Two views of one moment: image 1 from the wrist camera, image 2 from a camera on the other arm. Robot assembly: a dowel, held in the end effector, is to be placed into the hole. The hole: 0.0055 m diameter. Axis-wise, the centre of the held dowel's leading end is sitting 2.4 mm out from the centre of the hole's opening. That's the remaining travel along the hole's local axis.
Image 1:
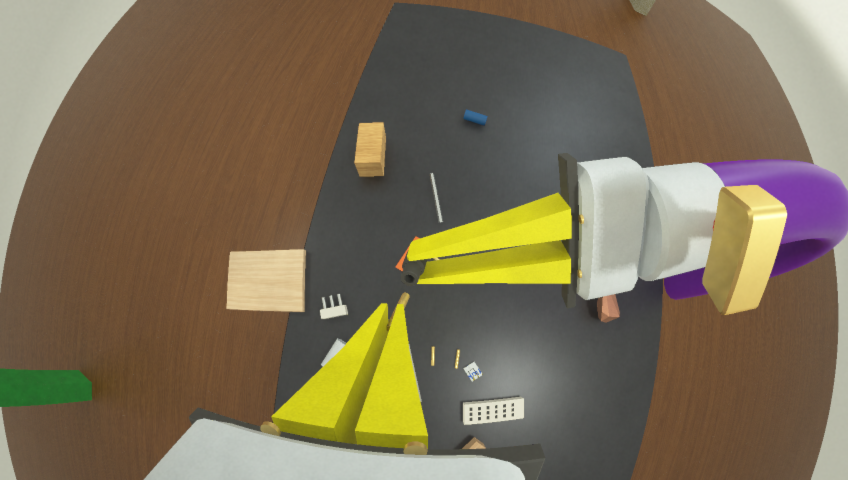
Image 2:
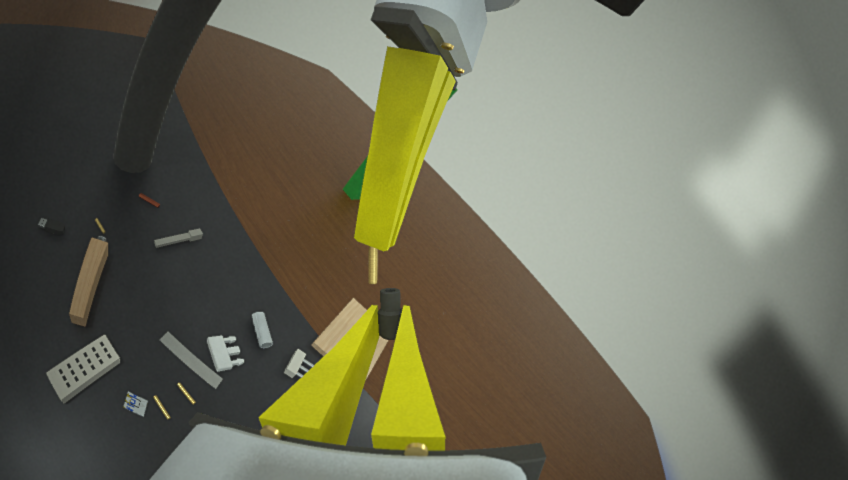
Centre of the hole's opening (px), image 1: (409, 279)
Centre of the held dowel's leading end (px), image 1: (406, 295)
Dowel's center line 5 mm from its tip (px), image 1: (403, 301)
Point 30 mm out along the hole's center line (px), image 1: (395, 317)
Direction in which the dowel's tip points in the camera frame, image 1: [0.25, -0.47, 0.85]
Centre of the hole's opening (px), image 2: (389, 290)
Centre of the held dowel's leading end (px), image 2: (372, 283)
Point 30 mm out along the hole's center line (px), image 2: (388, 227)
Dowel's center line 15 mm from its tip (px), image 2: (373, 253)
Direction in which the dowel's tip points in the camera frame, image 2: [-0.02, 1.00, 0.03]
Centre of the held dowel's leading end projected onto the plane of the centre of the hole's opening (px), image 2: (373, 288)
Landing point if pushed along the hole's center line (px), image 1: (406, 292)
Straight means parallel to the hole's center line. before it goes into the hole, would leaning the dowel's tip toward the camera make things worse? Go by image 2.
yes
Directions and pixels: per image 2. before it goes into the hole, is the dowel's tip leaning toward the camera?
yes
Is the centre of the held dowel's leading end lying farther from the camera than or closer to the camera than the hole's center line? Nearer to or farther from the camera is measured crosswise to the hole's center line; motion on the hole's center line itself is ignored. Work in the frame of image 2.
Farther
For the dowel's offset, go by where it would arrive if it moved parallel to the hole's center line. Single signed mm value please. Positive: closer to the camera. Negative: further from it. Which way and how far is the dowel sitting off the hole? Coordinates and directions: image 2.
-5.2
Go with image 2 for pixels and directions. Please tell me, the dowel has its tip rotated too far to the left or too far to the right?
Too far to the left.
